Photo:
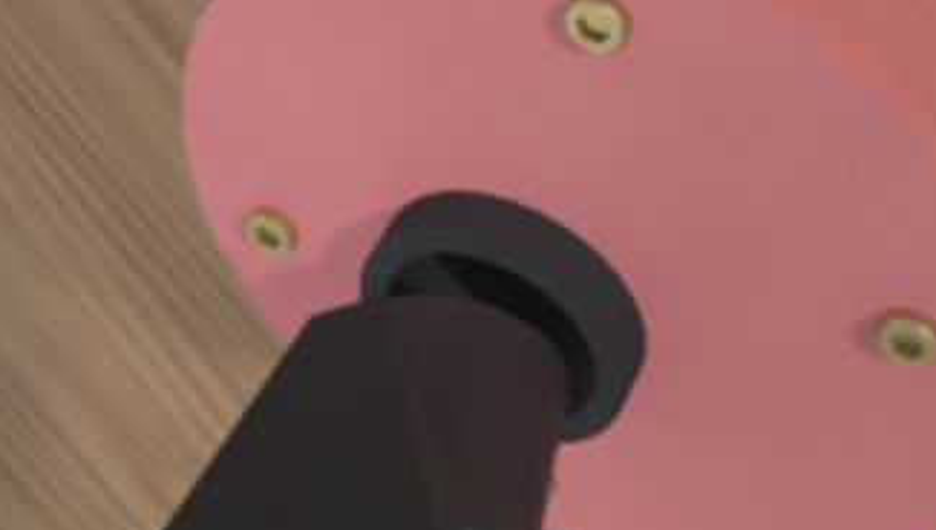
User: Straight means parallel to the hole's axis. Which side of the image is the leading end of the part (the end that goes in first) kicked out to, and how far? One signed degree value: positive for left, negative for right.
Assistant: 14.1°

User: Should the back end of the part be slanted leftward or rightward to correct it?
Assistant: It should be slanted leftward.

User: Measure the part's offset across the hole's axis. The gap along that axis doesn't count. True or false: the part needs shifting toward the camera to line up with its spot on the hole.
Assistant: False

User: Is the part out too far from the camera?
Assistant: No

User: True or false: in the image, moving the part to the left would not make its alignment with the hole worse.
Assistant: False
